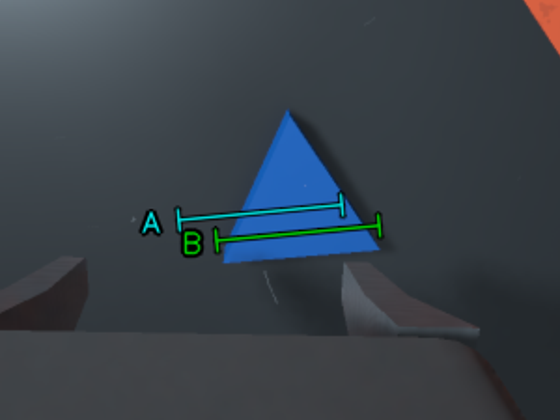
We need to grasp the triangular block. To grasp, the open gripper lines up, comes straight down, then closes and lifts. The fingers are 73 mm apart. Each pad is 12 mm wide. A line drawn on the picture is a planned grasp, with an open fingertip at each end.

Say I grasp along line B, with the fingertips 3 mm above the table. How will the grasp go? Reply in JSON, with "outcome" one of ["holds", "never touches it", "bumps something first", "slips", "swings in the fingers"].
{"outcome": "holds"}
